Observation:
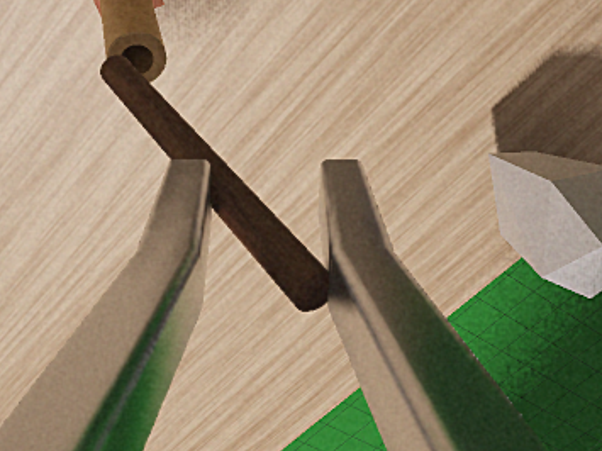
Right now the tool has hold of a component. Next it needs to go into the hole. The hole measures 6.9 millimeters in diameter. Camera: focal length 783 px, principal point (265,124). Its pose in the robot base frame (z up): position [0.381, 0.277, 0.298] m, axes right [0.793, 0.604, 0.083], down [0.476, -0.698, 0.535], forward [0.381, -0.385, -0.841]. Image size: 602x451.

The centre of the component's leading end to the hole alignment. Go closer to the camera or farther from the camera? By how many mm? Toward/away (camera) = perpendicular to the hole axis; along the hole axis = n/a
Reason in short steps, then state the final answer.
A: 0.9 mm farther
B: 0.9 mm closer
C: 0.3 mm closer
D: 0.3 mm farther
Tip at (114,68), hole at (136,60)
Gap along the axis ≈ 4.4 mm
Pushed straight in, it lands at (113,59)
Its miss has a component of 4.0 px closer to the camera
Scale that way ≈ 4.42 px/mm
Offset = 4.0 / 4.42 = 0.9 mm
Final answer: A

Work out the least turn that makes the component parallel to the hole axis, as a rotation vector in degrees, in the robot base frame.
[10, -15, 1]

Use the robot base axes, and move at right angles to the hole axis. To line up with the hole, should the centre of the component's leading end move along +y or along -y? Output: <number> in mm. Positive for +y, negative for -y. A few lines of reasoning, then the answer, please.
Move right ≈ 4.8 mm, along [0.76, 0.63, -0.14]
Move farther from the camera ≈ 0.9 mm, along [0.64, -0.76, 0.03]
y: 4.8 × 0.63 + 0.9 × -0.76 = 2.3 mm
Final answer: +2.3

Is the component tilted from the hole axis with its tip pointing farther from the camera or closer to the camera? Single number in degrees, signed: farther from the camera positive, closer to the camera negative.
-2

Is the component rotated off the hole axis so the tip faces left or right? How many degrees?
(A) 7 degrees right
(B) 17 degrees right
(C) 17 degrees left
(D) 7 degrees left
C

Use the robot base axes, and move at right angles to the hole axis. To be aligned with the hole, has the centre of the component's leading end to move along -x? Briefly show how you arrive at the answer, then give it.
Move right ≈ 4.8 mm, along [0.76, 0.63, -0.14]
Move farther from the camera ≈ 0.9 mm, along [0.64, -0.76, 0.03]
x: 4.8 × 0.76 + 0.9 × 0.64 = 4.2 mm
Final answer: no

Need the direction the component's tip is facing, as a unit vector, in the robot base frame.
[-0.33, -0.27, -0.90]
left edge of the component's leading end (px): (102,72)
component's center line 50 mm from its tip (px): (230,198)
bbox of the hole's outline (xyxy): [120, 44, 153, 74]
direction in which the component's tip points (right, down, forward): [-0.50, -0.45, 0.74]
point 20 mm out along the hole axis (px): (145,105)
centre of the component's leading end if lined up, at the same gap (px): (138,69)
